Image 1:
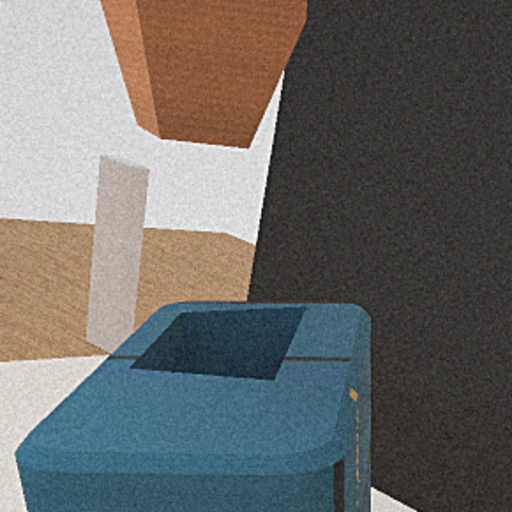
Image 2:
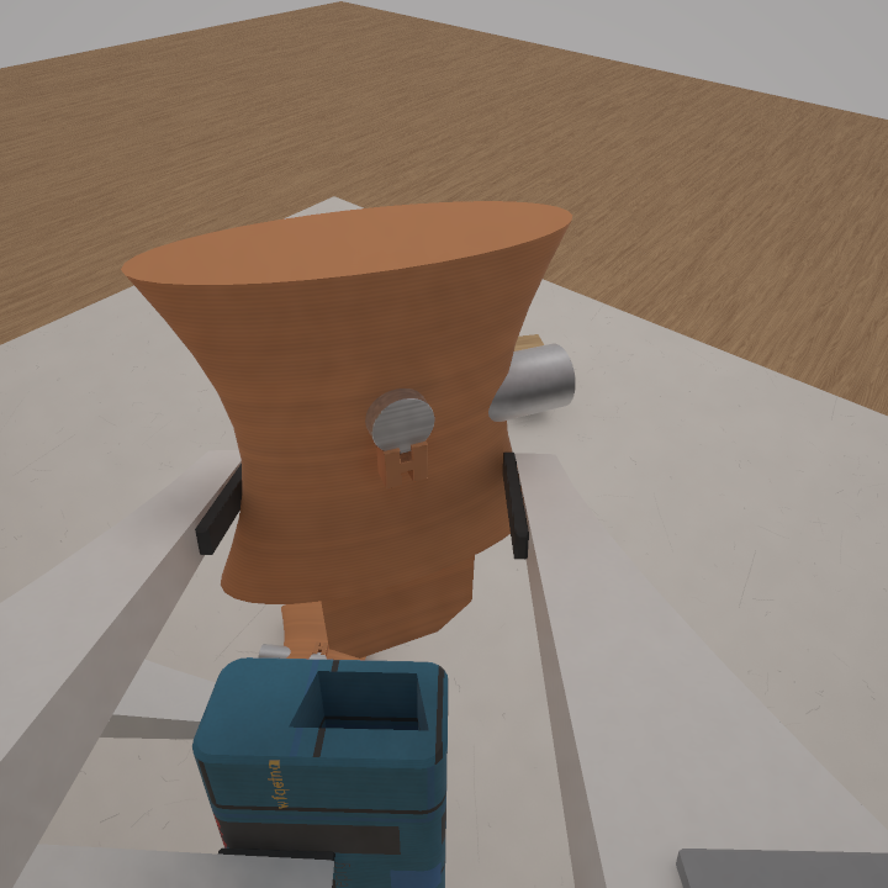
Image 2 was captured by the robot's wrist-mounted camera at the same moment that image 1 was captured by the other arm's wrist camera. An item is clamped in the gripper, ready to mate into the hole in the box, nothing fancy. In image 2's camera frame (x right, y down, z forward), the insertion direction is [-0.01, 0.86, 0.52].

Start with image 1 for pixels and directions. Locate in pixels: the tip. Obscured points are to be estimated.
(188, 135)
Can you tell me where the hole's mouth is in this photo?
(224, 338)
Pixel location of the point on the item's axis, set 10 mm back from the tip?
(189, 14)
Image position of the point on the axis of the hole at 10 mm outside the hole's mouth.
(216, 233)
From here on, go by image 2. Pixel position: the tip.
(393, 629)
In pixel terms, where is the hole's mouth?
(363, 699)
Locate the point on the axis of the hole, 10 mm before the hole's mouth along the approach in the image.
(360, 668)
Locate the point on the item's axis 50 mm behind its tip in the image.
(381, 435)
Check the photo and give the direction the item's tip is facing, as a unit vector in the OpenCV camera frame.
[-0.01, 0.79, 0.62]
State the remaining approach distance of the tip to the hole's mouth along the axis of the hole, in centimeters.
1.8 cm
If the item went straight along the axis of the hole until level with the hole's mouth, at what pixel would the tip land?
(396, 686)
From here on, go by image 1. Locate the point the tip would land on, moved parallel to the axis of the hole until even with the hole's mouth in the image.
(205, 321)
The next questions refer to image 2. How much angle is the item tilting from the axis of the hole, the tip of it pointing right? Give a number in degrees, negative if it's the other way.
1
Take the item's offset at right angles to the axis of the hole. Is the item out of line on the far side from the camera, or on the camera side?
On the far side from the camera, 2 mm.
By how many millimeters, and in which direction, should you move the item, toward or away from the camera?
2 mm toward the camera
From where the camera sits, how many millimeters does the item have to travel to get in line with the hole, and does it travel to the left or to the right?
7 mm, to the left
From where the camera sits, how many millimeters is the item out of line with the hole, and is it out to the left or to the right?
7 mm, to the right
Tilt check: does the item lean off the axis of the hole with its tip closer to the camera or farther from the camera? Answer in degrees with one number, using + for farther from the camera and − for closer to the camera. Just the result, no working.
7
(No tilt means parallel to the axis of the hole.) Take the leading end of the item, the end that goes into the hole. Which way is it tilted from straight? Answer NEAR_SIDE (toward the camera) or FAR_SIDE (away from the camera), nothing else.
FAR_SIDE
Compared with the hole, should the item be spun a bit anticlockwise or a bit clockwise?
clockwise
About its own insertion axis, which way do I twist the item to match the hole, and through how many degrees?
Clockwise, through 24 degrees.
